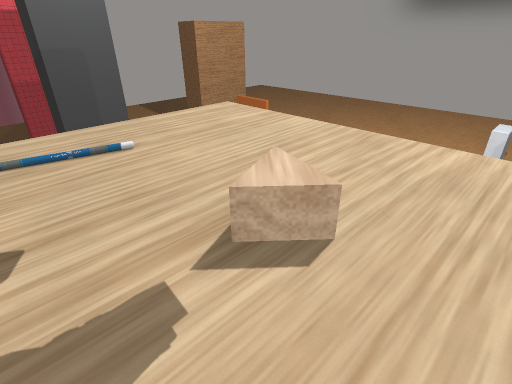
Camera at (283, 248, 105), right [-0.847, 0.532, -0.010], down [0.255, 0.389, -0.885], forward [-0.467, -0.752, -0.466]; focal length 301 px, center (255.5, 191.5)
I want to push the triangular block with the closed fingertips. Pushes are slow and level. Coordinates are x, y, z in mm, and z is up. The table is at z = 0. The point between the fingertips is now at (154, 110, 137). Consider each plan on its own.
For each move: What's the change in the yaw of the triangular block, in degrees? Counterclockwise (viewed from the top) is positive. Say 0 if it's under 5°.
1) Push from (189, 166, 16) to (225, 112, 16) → -22
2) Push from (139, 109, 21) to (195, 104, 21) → 39
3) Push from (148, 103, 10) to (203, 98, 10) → 69
